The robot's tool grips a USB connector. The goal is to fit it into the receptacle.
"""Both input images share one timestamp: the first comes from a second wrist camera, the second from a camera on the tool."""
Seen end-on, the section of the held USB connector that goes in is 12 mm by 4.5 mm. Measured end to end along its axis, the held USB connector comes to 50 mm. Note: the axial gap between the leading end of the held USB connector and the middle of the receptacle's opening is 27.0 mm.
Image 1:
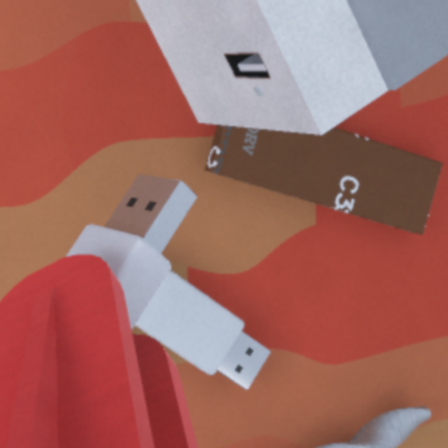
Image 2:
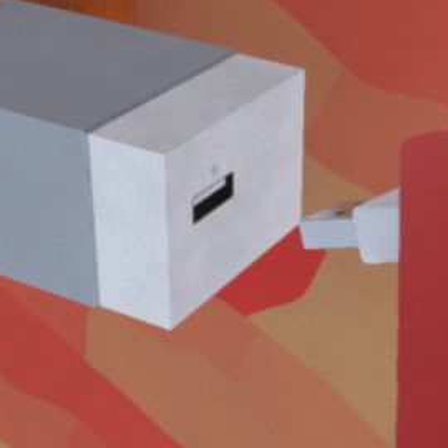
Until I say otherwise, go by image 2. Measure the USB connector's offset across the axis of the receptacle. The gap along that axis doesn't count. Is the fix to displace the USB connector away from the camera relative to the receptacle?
Yes

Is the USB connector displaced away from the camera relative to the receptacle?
No

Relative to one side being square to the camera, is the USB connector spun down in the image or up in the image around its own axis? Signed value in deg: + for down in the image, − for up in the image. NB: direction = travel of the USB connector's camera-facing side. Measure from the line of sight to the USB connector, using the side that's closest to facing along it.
14

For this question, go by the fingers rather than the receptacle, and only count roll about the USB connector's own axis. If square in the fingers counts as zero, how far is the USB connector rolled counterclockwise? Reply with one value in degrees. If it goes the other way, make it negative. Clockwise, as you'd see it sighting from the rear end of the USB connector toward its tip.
1

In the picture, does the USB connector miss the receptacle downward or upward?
It misses upward in the picture.

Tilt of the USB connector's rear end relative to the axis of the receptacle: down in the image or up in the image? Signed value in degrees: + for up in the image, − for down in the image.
14

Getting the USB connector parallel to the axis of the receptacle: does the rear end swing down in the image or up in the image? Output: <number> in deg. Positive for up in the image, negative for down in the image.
-14

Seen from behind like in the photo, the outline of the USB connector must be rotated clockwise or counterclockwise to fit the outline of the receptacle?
counterclockwise

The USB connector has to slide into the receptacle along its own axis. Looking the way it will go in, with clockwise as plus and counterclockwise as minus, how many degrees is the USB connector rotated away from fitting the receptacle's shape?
+8°

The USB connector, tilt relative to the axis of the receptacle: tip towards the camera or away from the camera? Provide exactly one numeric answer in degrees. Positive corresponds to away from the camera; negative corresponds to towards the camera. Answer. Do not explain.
17

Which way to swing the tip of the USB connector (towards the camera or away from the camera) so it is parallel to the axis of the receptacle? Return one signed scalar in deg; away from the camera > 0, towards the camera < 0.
-17

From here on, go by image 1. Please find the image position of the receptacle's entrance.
(246, 65)

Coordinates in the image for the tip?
(168, 184)

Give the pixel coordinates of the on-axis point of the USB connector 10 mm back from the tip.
(135, 233)

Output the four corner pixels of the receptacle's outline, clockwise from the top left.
(224, 54), (258, 53), (270, 77), (235, 77)

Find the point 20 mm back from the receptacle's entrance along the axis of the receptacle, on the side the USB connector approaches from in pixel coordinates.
(157, 122)

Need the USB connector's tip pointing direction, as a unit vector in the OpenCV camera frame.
[0.56, -0.80, 0.23]

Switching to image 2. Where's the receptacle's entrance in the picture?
(213, 197)

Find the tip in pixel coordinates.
(324, 224)

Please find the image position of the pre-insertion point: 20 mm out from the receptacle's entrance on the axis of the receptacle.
(314, 226)

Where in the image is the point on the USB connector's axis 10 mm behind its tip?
(376, 221)

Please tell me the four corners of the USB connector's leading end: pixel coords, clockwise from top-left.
(297, 220), (344, 200), (350, 227), (303, 249)

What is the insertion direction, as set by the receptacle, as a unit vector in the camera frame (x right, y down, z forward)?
[-0.89, -0.24, 0.38]

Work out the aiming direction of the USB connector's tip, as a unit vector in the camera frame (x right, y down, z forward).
[-0.79, 0.05, 0.61]

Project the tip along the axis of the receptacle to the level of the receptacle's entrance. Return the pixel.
(179, 182)

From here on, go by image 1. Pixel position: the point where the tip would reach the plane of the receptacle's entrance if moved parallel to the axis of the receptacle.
(293, 101)
